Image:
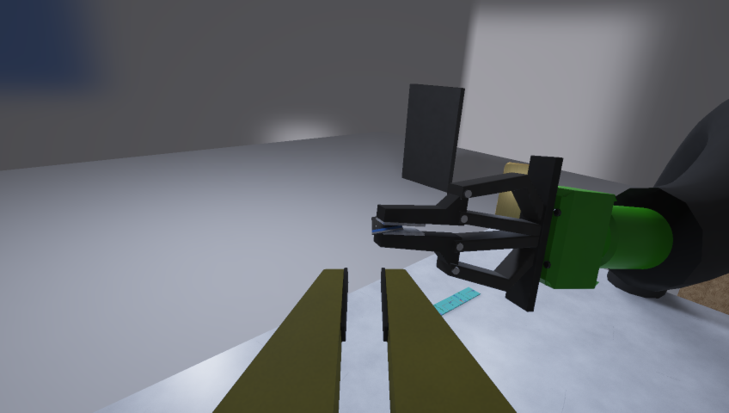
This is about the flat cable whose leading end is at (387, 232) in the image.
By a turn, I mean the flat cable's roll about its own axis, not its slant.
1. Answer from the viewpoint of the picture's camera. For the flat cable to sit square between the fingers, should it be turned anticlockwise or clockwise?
clockwise
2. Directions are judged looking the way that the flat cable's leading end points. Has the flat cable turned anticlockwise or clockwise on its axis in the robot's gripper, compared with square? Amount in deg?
16° clockwise
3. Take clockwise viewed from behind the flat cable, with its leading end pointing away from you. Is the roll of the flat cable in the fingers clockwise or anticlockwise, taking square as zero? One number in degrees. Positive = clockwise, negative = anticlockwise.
16
